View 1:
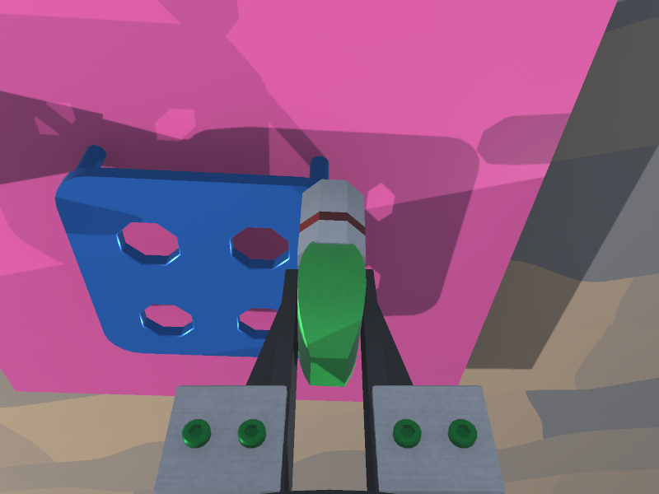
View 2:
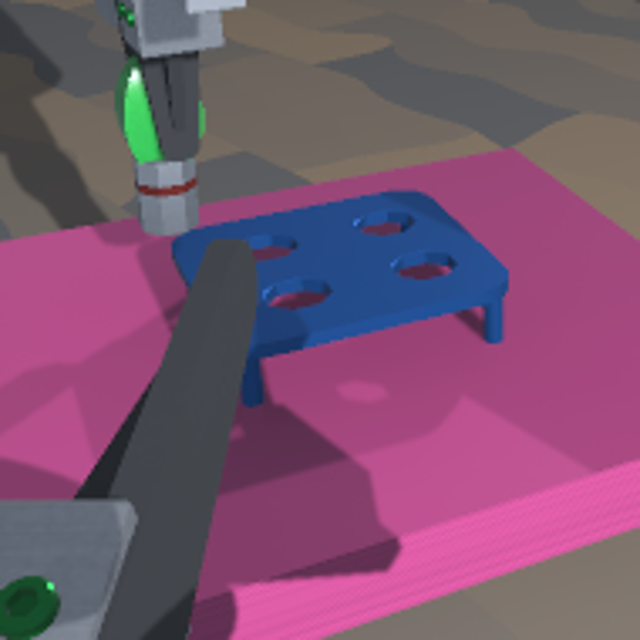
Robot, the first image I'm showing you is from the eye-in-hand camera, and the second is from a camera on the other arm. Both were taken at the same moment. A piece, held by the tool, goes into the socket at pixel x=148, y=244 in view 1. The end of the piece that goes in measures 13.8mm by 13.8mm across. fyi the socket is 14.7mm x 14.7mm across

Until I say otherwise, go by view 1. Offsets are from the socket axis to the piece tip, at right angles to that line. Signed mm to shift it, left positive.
41.3 mm
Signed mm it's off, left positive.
-41.3 mm
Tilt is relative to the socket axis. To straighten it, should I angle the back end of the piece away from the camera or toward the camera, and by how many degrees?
Toward the camera, 3 degrees
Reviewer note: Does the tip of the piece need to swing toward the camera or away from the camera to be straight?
The tip needs to swing 3° away from the camera.
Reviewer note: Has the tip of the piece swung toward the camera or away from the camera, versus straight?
The tip has swung 3° toward the camera.
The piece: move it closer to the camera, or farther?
Farther
